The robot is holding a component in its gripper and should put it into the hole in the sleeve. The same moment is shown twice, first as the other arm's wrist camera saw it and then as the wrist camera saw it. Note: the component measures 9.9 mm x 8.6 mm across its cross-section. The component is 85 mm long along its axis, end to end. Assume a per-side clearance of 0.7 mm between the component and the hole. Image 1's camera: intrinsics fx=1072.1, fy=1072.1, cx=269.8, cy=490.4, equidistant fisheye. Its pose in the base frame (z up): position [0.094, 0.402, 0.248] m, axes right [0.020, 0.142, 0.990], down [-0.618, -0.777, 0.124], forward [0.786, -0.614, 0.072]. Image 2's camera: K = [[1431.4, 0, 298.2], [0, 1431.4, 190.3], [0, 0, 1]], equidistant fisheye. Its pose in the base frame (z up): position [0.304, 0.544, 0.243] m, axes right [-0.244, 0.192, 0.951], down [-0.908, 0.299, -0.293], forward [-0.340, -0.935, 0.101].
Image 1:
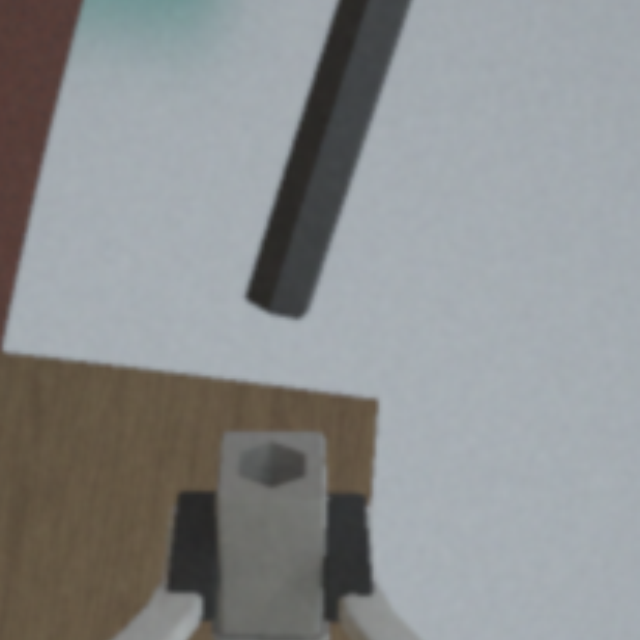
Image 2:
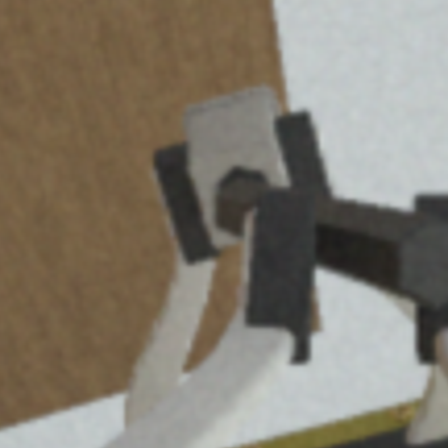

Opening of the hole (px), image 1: [272, 464]
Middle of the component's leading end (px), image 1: [275, 307]
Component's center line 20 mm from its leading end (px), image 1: [319, 173]
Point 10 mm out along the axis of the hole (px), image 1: [272, 407]
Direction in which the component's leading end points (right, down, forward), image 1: [-0.29, 0.86, 0.42]
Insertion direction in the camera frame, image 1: [-0.01, 0.79, 0.62]
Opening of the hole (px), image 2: [243, 194]
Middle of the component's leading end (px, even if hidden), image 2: [238, 209]
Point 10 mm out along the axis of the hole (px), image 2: [245, 214]
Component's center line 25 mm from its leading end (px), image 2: [280, 220]
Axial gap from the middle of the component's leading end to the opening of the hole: 0.023 m
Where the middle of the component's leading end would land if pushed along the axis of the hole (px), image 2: [235, 163]
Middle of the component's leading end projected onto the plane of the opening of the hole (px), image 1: [273, 440]
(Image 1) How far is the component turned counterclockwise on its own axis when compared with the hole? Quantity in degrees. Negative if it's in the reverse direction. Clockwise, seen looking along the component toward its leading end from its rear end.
-15.4
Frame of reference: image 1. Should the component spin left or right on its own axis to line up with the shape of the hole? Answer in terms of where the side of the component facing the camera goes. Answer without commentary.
Right
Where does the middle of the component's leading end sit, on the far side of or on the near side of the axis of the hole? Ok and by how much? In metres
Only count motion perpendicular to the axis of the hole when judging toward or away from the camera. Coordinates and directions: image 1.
0.006 m to the far side
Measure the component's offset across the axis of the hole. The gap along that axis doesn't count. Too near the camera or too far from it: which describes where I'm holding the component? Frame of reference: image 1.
Too far from it.
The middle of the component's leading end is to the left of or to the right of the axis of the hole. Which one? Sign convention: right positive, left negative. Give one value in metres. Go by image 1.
0.000
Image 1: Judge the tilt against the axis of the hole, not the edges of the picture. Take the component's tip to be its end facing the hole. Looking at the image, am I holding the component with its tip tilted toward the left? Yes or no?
Yes
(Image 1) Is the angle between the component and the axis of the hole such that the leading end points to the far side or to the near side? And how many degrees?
12.5 deg to the near side
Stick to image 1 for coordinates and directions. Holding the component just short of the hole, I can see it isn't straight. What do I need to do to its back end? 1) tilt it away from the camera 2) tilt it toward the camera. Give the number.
2
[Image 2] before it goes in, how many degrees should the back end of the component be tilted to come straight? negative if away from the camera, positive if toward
-15.5°
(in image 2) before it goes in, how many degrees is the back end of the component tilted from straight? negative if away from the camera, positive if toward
+15.5°
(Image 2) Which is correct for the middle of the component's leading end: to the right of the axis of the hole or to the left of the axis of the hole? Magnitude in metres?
0.001 m left
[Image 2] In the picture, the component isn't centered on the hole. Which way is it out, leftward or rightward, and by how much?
Leftward, 1 mm
